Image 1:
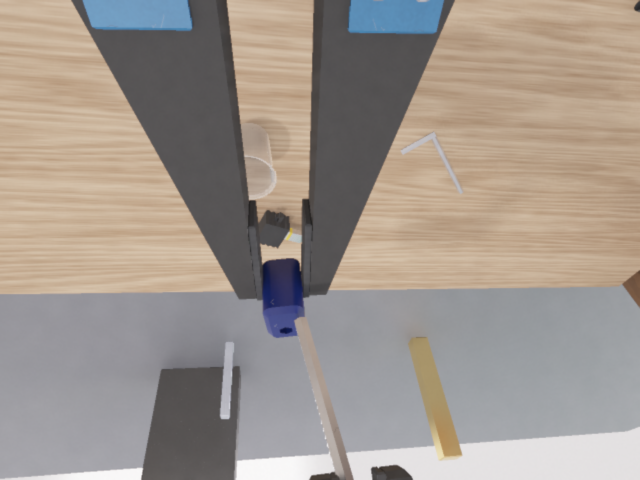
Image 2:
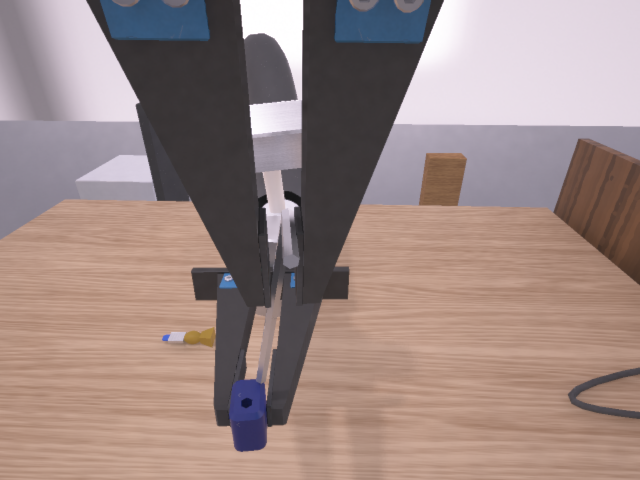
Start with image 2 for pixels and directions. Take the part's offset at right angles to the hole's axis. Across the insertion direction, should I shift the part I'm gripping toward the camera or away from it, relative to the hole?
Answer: I should shift it toward the camera.
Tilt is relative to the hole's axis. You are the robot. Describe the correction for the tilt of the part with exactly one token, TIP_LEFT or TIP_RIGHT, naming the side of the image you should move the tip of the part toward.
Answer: TIP_RIGHT
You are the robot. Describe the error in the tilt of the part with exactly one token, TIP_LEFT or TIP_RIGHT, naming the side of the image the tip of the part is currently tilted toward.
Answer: TIP_LEFT
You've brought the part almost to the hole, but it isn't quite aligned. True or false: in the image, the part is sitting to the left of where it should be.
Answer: False
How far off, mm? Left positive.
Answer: -7 mm
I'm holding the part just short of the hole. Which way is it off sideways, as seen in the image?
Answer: Right.
